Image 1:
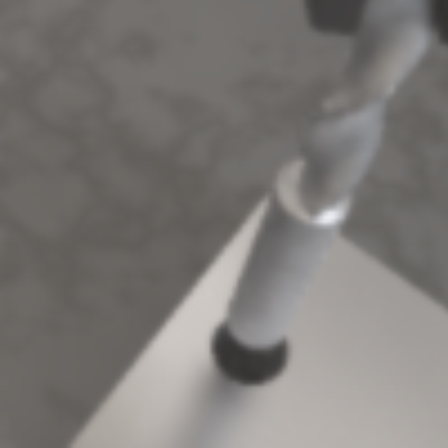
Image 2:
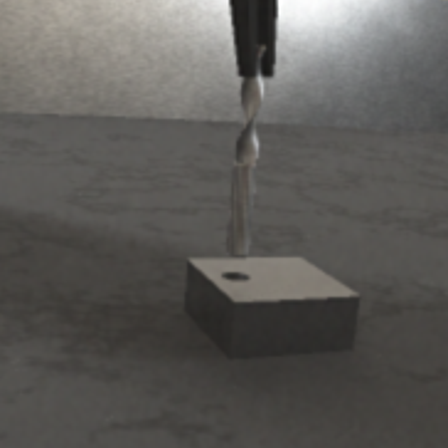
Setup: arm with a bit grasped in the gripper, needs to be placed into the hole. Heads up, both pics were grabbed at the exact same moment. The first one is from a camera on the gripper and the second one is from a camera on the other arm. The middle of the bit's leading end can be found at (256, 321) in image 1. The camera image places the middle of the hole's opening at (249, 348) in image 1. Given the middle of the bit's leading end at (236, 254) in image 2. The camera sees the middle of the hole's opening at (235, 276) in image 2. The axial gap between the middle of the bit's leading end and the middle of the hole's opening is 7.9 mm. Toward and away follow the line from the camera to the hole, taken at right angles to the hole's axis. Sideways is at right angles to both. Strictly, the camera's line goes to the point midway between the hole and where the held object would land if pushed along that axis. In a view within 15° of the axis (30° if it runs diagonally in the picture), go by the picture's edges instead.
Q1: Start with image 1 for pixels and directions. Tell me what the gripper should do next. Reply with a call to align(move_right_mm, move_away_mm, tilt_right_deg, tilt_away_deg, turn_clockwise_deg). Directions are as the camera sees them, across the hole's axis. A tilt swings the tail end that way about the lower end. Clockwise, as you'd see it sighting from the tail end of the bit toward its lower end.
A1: align(0.7, 0.4, 0, 0, 0)

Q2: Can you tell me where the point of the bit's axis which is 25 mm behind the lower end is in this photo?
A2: (302, 216)

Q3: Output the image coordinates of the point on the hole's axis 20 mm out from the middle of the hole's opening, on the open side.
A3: (283, 275)

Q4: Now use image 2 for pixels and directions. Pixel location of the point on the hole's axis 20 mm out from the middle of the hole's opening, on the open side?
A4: (241, 218)

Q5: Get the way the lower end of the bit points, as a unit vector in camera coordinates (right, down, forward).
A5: [-0.09, 0.98, 0.18]

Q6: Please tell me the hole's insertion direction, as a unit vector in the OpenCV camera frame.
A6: [-0.09, 0.98, 0.19]

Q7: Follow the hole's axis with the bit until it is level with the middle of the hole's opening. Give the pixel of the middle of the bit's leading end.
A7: (234, 277)

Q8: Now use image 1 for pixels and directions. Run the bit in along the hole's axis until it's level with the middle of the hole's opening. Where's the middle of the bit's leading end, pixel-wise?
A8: (243, 348)
